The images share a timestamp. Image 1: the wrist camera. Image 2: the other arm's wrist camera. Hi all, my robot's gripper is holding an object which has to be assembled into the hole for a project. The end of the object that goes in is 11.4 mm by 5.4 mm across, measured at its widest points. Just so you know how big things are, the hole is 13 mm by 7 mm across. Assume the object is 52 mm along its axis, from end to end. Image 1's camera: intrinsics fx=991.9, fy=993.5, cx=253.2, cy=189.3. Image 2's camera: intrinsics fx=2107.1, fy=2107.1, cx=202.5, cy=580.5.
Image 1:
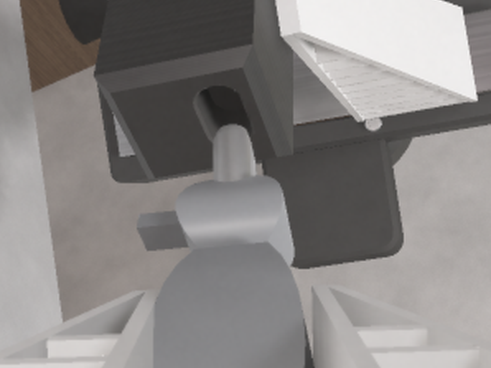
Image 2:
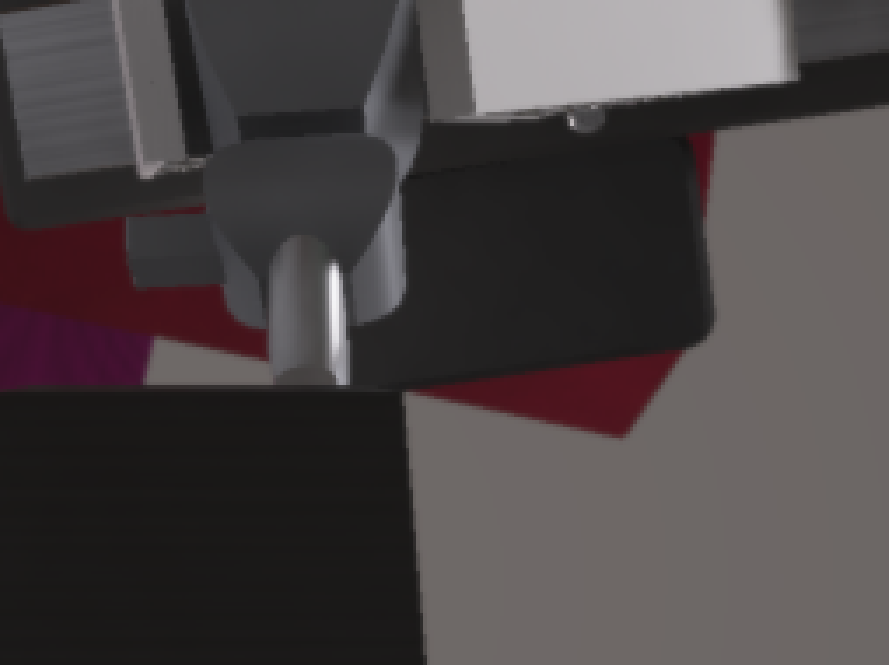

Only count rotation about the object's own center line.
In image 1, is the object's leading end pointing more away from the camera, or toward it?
Away
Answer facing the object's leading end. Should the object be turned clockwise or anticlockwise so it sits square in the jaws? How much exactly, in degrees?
Anticlockwise, 8 degrees
